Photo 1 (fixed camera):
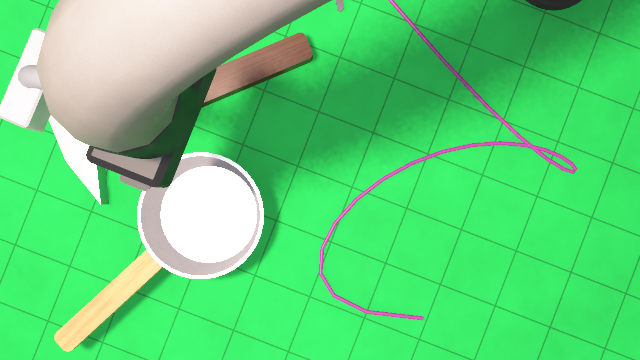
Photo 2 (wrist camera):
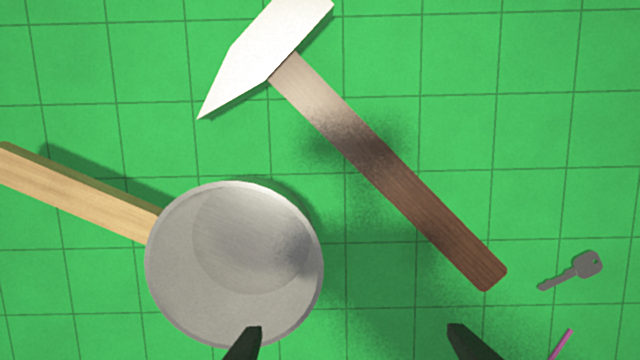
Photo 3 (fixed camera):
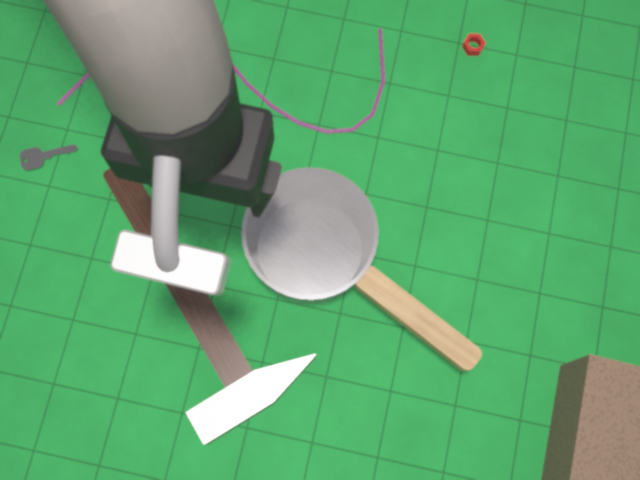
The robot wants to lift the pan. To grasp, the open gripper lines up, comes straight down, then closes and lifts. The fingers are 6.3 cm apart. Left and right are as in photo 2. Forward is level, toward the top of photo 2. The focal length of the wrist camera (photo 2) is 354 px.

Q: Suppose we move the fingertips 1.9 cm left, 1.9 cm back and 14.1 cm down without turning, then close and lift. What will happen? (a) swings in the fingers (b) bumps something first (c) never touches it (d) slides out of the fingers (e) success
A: e

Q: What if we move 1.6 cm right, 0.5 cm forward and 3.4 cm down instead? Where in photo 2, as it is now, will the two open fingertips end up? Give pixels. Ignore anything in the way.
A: (311, 274) and (457, 272)

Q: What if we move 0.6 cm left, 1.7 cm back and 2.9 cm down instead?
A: (259, 329) and (406, 327)
